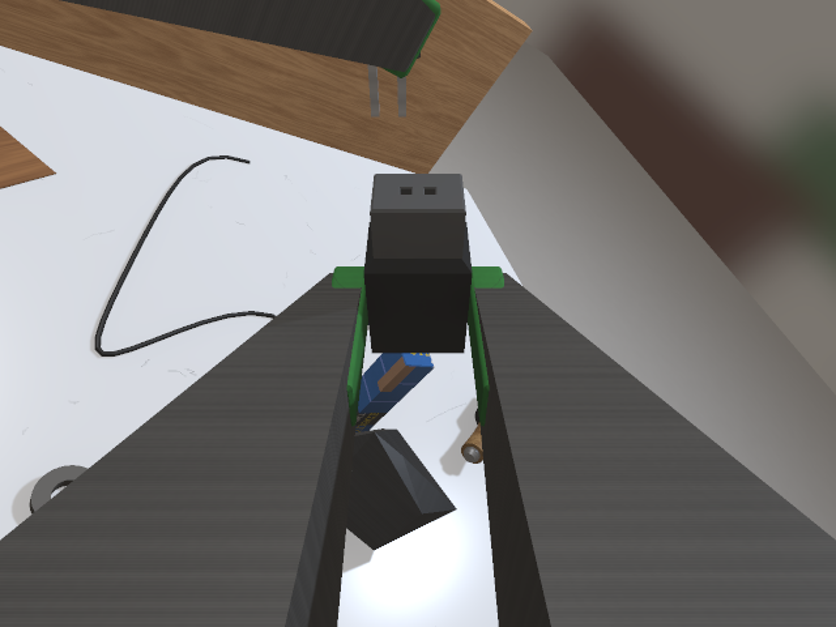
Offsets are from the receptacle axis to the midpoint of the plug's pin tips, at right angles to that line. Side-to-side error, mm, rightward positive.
-3.8 mm
